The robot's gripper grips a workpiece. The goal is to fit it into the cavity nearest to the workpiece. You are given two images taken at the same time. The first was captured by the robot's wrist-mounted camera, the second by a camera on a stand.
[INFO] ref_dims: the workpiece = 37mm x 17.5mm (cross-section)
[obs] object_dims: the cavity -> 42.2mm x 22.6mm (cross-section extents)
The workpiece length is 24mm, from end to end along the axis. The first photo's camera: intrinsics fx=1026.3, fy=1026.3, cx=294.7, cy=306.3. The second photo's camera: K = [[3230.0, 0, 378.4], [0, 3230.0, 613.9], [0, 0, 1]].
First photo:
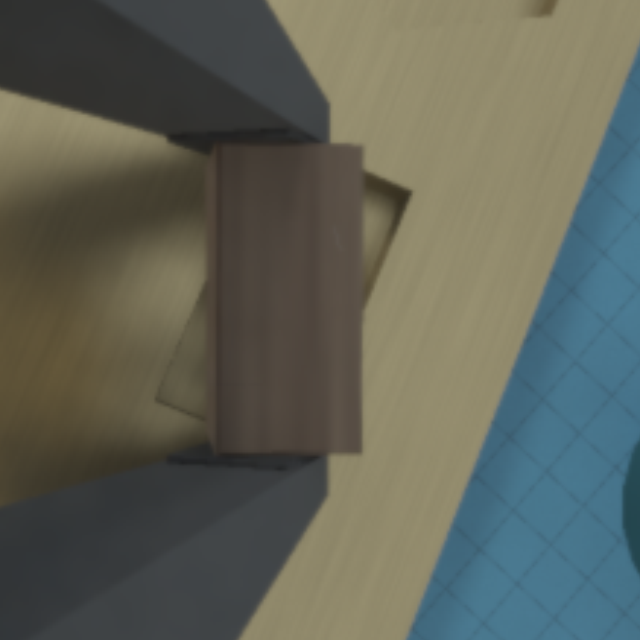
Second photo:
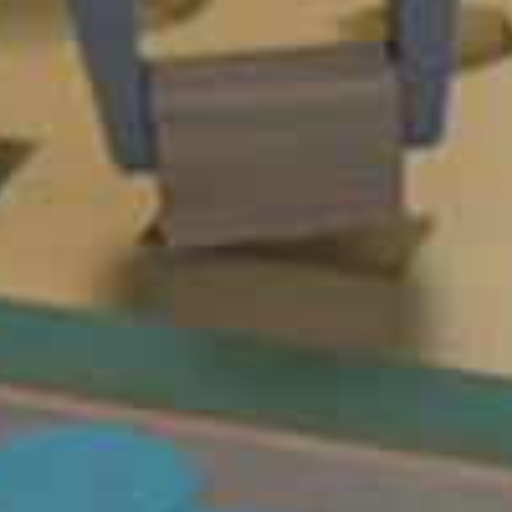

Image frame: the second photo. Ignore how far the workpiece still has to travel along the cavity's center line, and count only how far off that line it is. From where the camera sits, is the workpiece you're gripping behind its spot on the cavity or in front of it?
Behind

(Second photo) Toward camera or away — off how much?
3 mm away from the camera.

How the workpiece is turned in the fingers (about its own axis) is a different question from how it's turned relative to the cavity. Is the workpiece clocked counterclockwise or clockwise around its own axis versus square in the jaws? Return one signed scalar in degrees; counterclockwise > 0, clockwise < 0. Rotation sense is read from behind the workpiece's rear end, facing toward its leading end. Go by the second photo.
0

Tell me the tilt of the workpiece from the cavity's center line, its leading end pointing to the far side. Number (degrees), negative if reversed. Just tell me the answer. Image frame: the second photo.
2

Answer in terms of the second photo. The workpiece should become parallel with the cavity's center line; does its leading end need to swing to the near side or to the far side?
near side

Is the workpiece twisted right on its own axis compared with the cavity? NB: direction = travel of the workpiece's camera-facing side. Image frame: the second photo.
yes

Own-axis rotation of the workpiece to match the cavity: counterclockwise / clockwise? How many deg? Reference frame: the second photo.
23 degrees clockwise

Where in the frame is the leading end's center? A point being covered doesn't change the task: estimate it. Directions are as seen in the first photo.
(268, 299)

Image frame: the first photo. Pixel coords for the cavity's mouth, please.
(286, 293)

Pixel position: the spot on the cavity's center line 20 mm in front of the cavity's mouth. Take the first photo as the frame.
(301, 282)

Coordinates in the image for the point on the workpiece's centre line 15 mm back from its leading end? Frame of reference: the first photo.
(281, 299)

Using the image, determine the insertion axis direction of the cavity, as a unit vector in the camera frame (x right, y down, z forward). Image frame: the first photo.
[-0.10, 0.06, 0.99]

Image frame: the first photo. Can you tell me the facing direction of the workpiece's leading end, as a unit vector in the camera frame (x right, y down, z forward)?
[-0.14, -0.01, 0.99]

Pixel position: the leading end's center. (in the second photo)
(281, 213)

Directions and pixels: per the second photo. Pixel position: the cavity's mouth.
(288, 230)

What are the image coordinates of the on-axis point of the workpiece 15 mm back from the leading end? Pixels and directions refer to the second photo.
(275, 126)

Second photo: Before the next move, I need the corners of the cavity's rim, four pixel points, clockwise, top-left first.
(182, 182), (439, 219), (399, 282), (134, 242)

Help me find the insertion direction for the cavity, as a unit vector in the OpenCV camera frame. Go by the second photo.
[-0.02, 0.84, 0.54]

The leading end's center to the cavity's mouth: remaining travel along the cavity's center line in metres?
0.002 m

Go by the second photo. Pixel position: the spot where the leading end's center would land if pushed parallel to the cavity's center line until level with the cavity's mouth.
(280, 223)

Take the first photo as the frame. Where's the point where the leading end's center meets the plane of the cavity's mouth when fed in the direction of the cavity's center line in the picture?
(267, 300)

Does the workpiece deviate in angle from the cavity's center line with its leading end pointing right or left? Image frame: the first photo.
left

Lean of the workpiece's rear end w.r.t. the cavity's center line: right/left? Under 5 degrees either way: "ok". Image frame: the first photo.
ok
